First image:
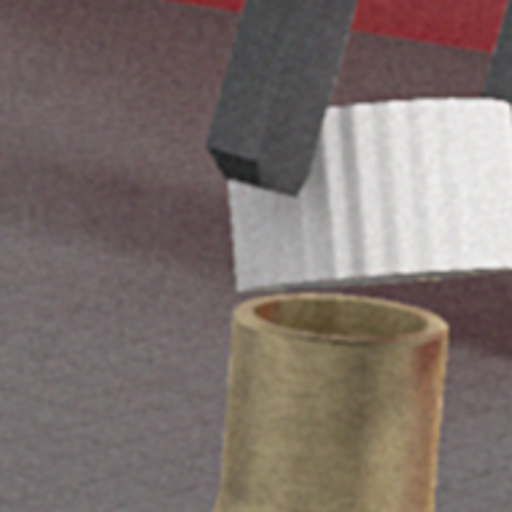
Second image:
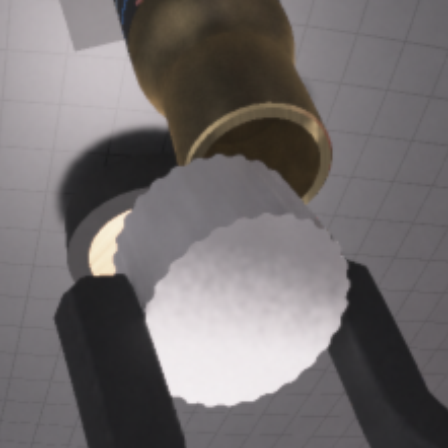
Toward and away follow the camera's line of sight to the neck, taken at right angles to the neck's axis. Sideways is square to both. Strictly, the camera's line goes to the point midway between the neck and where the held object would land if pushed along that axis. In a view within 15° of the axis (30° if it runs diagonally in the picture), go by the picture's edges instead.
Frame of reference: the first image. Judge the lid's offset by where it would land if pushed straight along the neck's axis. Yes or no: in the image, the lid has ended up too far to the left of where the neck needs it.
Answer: No

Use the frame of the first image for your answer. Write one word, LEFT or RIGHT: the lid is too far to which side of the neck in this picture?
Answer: RIGHT

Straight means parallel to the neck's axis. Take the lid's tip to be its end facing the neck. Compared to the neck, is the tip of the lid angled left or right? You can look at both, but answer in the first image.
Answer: Right.

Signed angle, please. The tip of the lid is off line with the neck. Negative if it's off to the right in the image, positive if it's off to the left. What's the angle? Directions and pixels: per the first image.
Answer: -9.3°

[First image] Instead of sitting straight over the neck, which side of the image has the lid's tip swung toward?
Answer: Right

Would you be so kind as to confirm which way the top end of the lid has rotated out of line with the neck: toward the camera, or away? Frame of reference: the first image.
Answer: Away

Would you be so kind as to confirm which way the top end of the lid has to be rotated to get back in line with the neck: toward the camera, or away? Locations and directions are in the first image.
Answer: Toward

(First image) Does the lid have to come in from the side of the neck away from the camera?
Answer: No

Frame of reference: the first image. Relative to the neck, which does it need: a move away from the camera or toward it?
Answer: away
